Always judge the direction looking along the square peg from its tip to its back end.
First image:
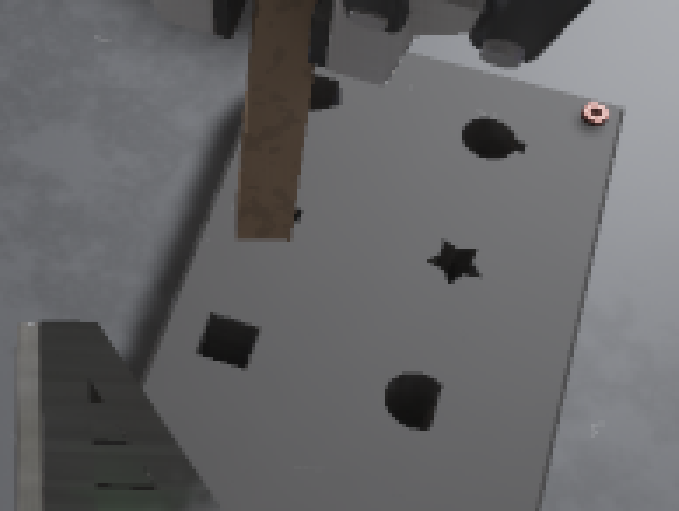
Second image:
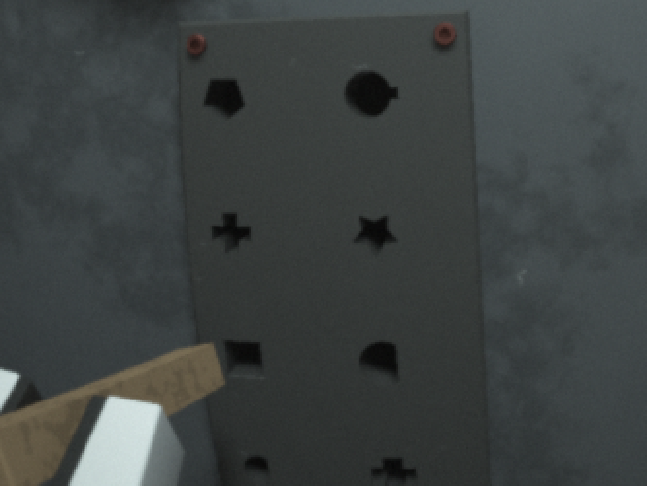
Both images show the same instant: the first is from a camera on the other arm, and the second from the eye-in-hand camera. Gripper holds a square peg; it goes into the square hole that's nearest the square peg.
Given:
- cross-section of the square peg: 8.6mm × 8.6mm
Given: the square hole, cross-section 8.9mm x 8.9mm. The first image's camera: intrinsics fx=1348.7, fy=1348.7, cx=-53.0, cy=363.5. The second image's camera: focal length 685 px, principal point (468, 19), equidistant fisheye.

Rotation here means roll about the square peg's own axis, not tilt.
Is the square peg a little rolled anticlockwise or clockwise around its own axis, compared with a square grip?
Clockwise
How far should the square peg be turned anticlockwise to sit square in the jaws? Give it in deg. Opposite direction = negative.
18
